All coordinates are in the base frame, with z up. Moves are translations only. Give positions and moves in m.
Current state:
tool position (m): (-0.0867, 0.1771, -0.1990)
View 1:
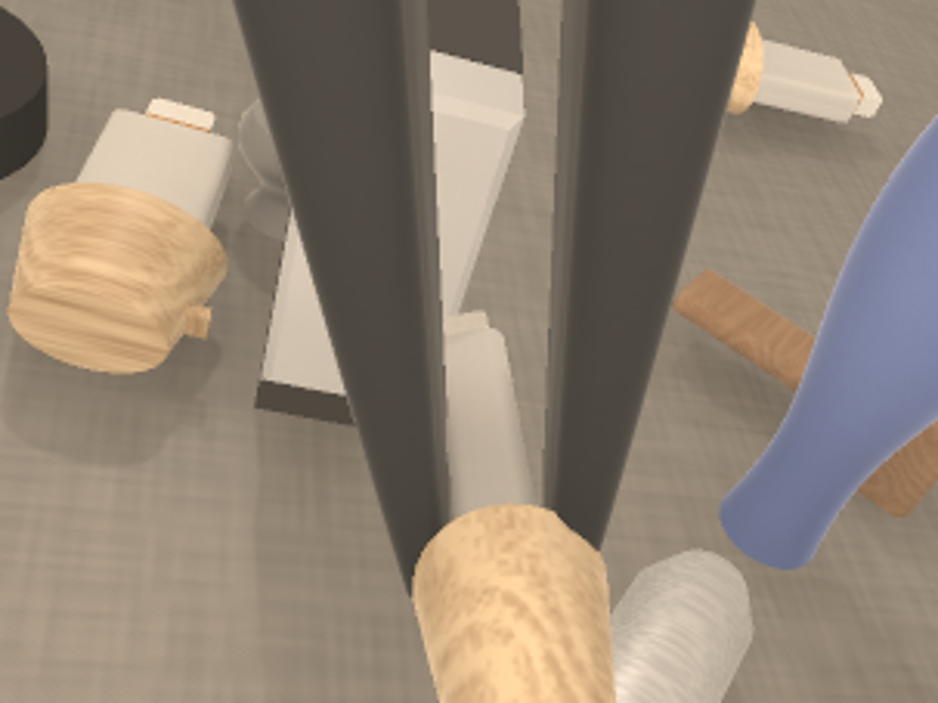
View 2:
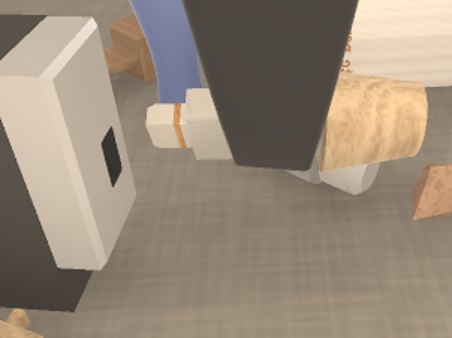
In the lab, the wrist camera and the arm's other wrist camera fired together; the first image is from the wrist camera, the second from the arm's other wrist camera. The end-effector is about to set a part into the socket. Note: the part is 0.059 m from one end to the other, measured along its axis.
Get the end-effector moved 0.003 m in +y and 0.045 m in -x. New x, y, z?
(-0.1317, 0.1801, -0.1990)
